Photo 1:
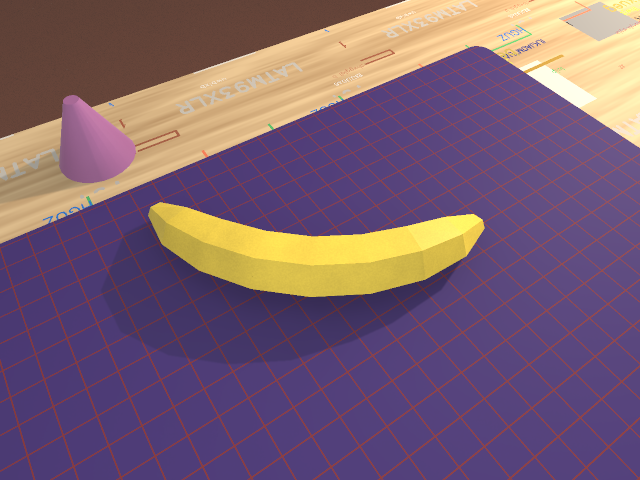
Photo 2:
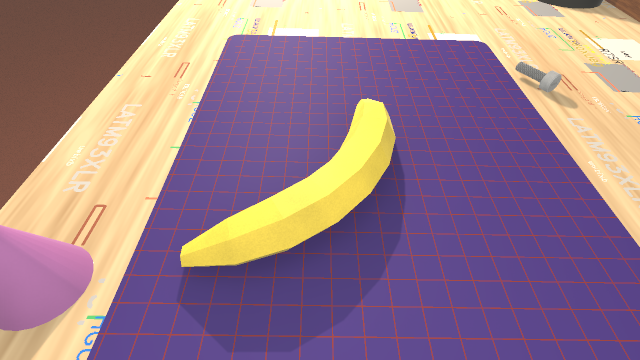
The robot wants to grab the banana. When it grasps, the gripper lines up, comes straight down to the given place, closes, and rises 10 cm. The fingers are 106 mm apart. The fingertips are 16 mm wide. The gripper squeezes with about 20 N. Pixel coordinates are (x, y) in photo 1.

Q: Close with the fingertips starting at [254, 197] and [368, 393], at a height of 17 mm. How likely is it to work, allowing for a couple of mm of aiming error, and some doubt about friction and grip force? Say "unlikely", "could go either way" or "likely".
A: unlikely
